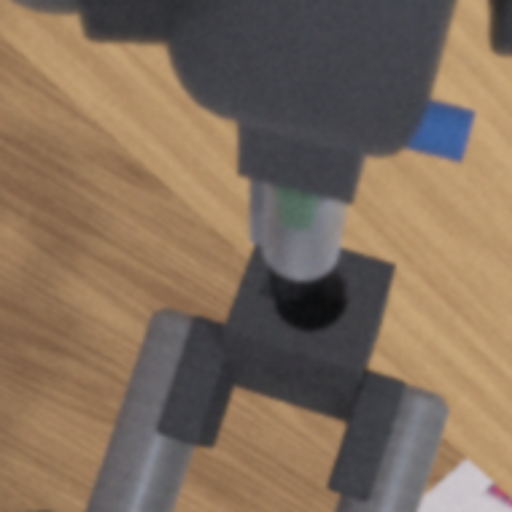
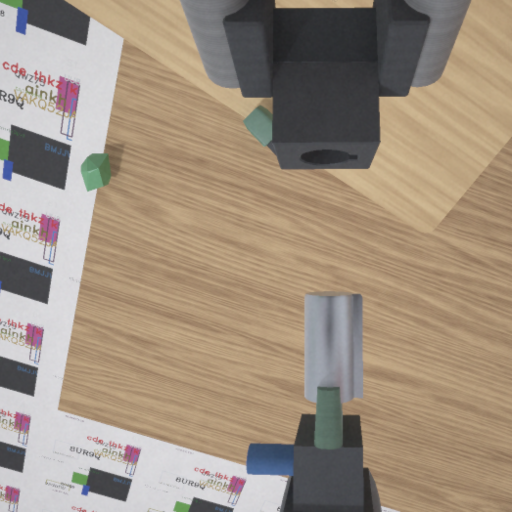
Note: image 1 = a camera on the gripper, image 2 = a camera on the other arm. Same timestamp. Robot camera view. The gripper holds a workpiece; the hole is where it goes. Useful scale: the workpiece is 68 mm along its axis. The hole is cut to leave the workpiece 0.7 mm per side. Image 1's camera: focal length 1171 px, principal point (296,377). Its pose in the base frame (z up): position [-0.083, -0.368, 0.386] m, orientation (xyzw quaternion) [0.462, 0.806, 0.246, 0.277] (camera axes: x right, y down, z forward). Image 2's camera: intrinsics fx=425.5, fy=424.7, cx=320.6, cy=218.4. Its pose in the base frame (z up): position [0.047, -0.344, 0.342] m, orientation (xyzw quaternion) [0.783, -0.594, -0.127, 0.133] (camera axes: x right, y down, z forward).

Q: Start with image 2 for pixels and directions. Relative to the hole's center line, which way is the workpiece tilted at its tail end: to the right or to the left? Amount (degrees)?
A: left, 1 degree

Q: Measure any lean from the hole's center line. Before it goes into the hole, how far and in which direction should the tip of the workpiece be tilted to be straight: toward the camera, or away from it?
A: 5° away from the camera

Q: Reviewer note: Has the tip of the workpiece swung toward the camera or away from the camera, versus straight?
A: The tip has swung 5° toward the camera.

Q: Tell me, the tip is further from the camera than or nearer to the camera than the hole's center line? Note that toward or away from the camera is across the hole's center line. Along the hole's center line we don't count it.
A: nearer

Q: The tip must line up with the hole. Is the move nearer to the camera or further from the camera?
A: further
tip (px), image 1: (301,246)
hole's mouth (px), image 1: (310,295)
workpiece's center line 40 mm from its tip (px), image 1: (322,44)
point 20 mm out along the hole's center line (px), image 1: (313,242)
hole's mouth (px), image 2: (325,158)
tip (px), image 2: (329,293)
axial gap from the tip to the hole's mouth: 29.1 mm
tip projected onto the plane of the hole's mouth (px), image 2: (327,151)
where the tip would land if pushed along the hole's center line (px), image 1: (298,324)

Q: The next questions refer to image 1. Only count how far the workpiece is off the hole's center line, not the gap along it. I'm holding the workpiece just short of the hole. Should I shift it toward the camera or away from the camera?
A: I should shift it away from the camera.

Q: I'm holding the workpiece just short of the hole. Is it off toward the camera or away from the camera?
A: It's off toward the camera.

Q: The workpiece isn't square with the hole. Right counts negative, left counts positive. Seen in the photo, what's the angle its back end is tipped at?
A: -2°

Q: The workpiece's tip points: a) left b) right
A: a
